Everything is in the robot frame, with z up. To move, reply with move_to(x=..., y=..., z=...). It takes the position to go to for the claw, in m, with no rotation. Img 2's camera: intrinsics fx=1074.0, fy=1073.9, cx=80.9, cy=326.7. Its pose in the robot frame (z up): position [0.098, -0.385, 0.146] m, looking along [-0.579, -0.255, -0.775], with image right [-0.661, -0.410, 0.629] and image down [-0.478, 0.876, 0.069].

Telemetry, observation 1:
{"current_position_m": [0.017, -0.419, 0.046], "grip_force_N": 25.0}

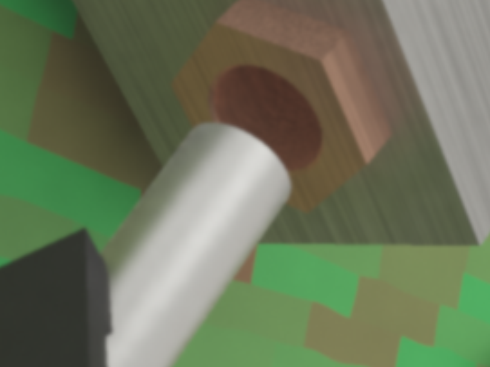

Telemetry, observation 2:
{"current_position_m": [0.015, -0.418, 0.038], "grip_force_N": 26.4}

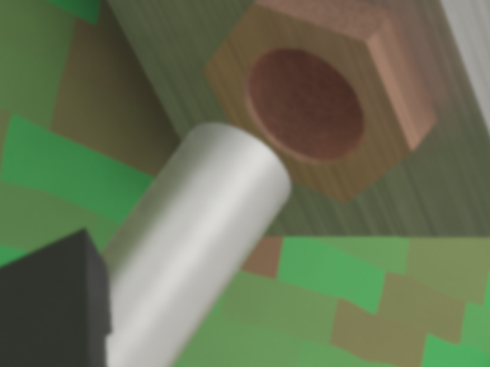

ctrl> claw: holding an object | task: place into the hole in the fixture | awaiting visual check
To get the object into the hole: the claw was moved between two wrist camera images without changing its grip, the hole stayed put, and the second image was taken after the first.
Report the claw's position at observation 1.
[0.017, -0.419, 0.046]
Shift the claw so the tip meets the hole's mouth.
move_to(x=0.010, y=-0.431, z=0.040)
